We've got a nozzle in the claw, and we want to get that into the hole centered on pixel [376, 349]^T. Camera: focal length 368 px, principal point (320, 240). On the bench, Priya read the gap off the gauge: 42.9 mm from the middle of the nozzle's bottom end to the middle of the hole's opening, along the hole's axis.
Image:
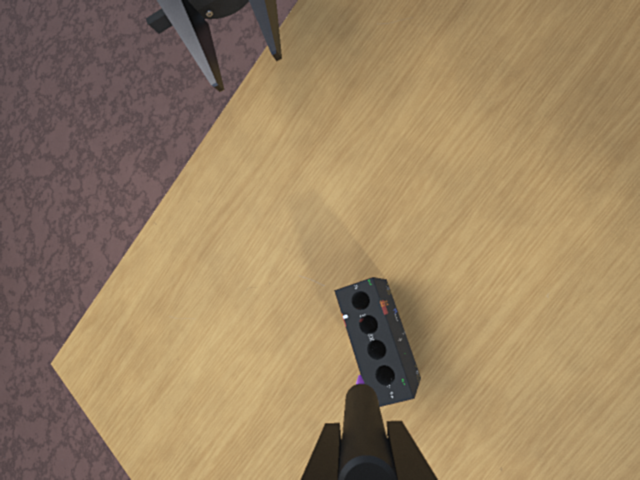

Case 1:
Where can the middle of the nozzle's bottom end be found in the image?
(359, 376)
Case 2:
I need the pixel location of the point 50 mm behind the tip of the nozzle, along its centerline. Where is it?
(361, 403)
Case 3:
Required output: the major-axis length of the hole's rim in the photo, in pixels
21 px
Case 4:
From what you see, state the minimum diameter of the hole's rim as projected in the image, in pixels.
19 px
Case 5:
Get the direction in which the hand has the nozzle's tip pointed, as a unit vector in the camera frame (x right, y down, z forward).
[0.09, 0.16, 0.98]
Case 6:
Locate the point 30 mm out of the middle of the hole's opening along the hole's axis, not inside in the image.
(366, 357)
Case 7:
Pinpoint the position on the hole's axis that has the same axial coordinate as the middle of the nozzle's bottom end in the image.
(361, 362)
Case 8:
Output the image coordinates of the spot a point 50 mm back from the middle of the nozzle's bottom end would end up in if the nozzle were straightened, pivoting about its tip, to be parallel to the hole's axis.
(330, 404)
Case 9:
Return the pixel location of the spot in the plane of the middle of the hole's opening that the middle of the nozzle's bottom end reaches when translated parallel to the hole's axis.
(375, 361)
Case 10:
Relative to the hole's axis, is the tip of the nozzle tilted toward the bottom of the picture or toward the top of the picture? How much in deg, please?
Down, 2°
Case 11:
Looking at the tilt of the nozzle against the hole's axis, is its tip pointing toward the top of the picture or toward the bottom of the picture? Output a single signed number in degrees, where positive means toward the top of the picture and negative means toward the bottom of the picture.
-2
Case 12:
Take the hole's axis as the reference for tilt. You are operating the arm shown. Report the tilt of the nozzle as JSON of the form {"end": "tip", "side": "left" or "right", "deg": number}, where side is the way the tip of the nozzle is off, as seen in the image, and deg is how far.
{"end": "tip", "side": "left", "deg": 14}
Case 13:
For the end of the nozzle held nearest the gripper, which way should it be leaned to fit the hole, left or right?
left
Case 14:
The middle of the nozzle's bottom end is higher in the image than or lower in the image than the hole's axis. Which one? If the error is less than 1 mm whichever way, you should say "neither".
Lower
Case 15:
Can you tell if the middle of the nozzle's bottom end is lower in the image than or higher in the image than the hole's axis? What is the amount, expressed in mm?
Lower, 7.1 mm
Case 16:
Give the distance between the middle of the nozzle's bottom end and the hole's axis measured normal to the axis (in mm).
7.1 mm
